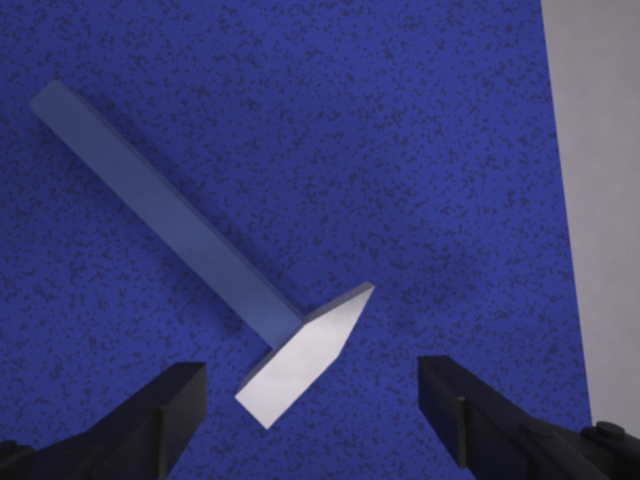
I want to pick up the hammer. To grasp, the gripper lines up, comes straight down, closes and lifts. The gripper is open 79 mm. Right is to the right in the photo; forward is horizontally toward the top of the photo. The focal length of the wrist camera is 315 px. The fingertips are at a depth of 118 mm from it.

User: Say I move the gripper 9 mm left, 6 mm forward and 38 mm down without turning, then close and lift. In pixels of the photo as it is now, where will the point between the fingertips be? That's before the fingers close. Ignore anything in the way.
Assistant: (294, 338)

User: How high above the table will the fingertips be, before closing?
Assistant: 19 mm

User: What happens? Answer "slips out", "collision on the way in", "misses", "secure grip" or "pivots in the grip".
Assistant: secure grip
